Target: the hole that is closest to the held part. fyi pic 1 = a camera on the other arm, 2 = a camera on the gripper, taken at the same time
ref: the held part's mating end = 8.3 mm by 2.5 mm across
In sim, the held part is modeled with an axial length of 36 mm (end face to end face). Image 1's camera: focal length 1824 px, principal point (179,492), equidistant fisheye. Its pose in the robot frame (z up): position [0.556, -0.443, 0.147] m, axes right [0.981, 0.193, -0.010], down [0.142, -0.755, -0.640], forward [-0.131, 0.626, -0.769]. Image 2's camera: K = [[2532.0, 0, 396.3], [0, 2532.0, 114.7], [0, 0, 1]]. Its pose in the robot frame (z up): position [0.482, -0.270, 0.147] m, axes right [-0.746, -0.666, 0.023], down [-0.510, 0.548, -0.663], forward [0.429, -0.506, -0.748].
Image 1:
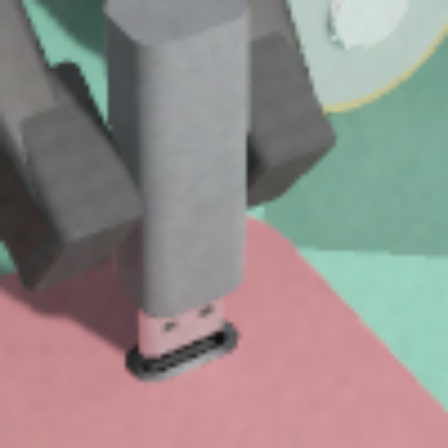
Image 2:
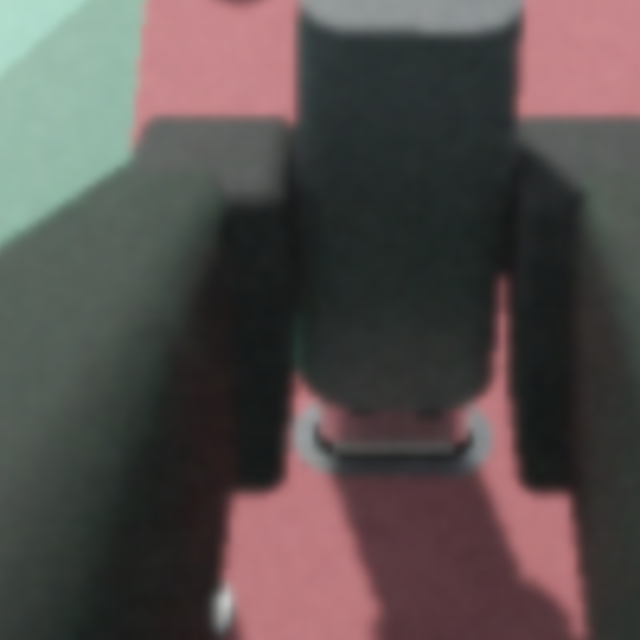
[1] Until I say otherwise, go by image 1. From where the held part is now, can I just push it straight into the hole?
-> Yes. It's lined up and straight, so guide it straight in.
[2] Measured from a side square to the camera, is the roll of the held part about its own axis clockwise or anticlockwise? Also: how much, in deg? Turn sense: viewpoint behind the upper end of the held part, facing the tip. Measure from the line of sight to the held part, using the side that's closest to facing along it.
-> Anticlockwise, 30°
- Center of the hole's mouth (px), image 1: (182,349)
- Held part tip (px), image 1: (180,337)
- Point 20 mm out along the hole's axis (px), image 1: (180,179)
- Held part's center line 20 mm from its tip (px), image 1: (178,165)
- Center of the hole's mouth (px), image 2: (393,436)
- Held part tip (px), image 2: (394,427)
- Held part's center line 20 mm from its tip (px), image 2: (402,194)
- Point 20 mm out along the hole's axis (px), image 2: (402,207)
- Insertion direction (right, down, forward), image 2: [-0.02, 0.66, 0.75]
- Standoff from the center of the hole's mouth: 1.3 mm
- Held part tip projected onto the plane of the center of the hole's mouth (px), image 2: (393,440)
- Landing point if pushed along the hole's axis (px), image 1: (180,347)
